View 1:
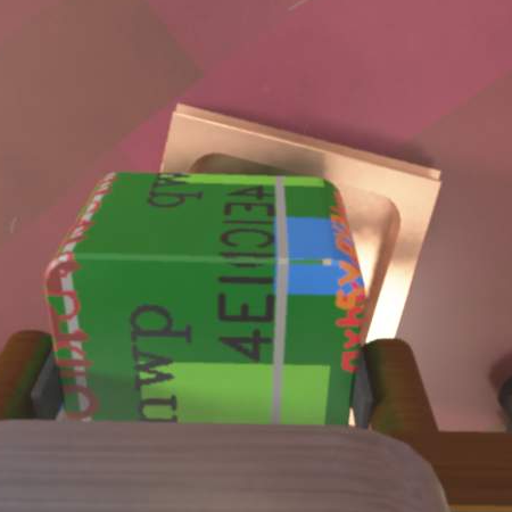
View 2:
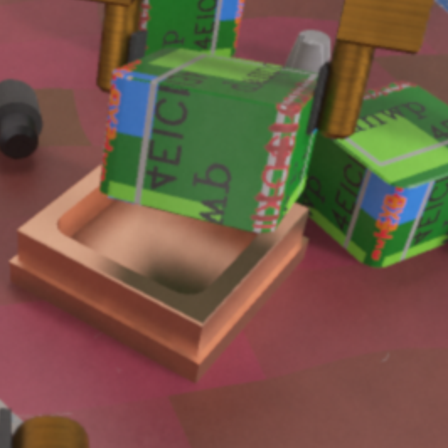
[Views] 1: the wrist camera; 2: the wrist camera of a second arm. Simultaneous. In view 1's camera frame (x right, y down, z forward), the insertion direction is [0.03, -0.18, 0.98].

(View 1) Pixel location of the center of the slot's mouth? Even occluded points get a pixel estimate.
(274, 277)
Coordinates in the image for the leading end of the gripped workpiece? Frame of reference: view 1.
(220, 280)
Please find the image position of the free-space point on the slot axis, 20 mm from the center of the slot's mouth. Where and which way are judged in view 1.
(271, 299)
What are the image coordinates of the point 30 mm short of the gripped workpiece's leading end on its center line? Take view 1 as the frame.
(210, 365)
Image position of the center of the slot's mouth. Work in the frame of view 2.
(166, 218)
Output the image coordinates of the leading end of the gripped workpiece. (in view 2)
(204, 189)
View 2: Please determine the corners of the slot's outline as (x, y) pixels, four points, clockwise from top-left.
(47, 226), (142, 150), (281, 210), (194, 301)
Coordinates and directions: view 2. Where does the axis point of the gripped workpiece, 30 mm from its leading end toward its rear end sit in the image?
(221, 93)
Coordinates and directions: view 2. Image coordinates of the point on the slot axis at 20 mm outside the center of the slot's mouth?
(172, 169)
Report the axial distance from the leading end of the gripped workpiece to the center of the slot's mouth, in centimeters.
1.8 cm
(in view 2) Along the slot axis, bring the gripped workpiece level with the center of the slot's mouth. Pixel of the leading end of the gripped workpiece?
(197, 234)
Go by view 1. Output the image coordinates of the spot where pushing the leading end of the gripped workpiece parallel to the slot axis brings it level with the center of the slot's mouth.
(228, 263)
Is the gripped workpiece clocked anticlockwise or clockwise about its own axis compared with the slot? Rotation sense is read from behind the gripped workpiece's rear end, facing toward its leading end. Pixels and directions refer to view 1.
Anticlockwise
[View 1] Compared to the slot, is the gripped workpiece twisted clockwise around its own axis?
No
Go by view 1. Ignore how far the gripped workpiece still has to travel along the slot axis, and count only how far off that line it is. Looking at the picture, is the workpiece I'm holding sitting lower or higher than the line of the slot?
higher
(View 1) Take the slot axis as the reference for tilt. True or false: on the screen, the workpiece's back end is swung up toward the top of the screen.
False
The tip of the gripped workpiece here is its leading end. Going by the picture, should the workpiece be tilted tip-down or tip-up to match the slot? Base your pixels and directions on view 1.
tip-down
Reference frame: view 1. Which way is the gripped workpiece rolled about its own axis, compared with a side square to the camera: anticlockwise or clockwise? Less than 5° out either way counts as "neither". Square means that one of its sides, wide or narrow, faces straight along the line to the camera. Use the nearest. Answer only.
Anticlockwise
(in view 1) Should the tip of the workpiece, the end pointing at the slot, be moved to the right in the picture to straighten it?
Yes
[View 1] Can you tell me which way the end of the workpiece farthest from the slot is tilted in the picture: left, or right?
Right
